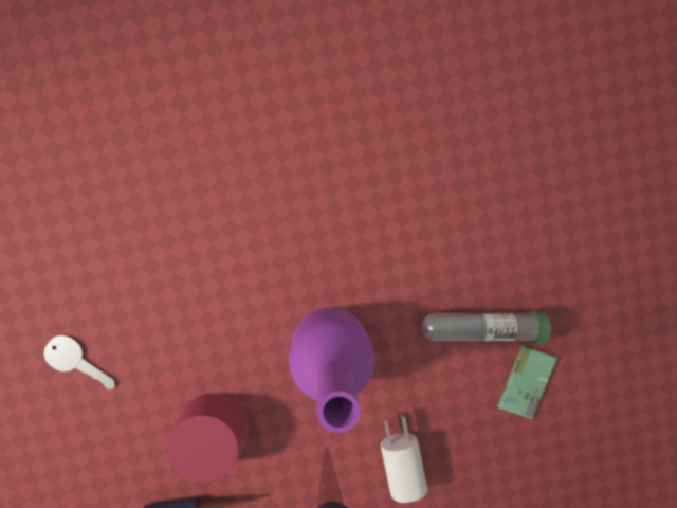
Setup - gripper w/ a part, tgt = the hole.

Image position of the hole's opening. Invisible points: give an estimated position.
[338, 412]
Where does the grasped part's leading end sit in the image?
[326, 449]
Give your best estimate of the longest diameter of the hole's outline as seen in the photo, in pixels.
33 px
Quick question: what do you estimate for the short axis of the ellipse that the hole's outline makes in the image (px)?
31 px
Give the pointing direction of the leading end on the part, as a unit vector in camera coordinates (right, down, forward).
[-0.05, -0.11, 0.99]
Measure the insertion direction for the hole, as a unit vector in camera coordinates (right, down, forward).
[-0.05, -0.11, 0.99]
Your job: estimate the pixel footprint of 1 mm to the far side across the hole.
2.1
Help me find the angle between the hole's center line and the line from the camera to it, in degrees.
24°
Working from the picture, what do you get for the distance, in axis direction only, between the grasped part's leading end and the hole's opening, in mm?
32 mm
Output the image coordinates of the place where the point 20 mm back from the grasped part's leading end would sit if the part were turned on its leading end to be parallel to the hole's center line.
[328, 478]
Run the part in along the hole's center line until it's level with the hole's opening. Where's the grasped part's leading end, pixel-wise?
[324, 414]
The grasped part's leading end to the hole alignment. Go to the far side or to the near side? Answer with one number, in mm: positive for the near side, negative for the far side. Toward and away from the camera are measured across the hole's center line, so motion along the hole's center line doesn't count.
0
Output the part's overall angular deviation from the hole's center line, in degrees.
0°
